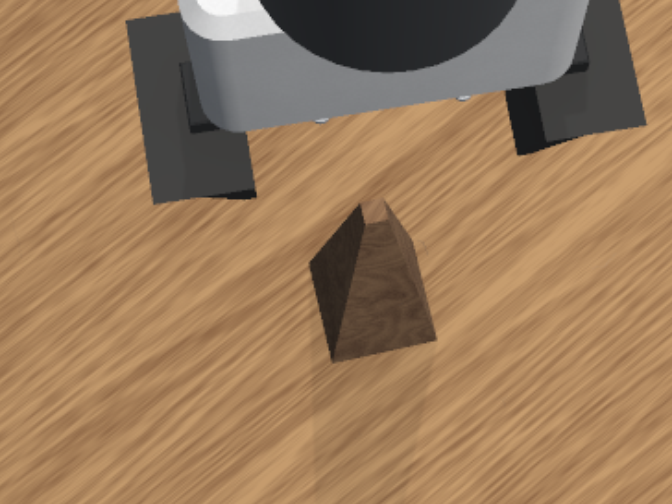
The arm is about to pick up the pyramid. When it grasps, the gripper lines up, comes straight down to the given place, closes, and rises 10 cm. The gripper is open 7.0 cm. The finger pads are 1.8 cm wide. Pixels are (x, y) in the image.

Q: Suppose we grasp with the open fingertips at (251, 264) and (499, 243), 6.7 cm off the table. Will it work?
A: Yes
